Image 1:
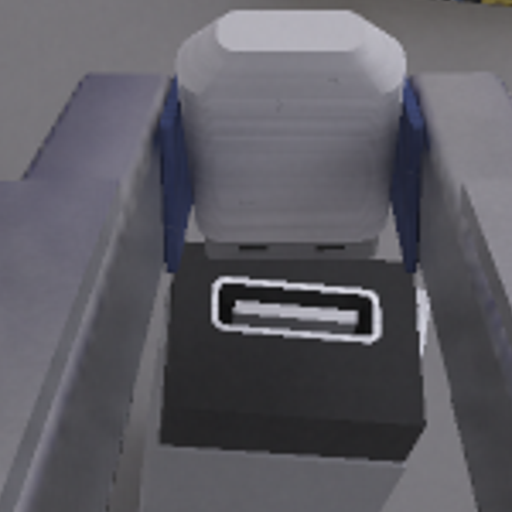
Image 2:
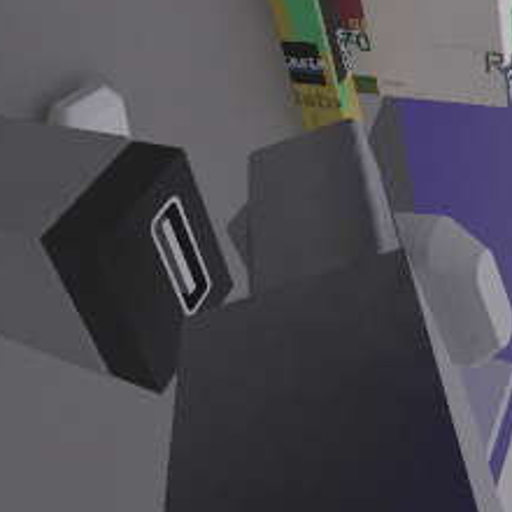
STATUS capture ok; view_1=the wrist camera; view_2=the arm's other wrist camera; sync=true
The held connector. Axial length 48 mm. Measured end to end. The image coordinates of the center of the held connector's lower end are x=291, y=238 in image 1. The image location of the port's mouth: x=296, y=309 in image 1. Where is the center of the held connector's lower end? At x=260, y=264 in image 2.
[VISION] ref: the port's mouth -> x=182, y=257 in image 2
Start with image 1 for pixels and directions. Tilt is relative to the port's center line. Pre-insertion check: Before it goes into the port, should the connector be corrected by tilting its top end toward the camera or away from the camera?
Its top end should be tilted 4° away from the camera.
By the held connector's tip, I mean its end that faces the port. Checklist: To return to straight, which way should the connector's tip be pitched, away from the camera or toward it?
The tip should be pitched 4° toward the camera.
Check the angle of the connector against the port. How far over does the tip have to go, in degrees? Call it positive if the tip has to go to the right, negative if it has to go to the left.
-9°
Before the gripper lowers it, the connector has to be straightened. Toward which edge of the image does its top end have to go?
Right
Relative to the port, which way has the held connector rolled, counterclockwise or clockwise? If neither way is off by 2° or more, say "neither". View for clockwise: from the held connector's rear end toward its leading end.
neither
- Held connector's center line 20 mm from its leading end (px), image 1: x=291, y=163
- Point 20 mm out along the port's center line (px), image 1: x=318, y=245
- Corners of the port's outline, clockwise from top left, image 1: x=219, y=281, x=372, y=295, x=374, y=337, x=217, y=324
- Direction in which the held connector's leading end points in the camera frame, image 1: [-0.01, 0.61, 0.80]
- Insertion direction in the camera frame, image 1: [-0.18, 0.62, 0.76]
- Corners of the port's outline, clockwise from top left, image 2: x=174, y=198, x=208, y=286, x=189, y=314, x=152, y=225
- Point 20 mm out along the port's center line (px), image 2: x=260, y=278
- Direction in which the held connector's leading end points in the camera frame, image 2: [-0.76, 0.05, 0.65]
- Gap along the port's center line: 21.5 mm
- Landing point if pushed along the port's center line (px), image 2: x=175, y=243
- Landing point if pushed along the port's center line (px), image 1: x=270, y=308
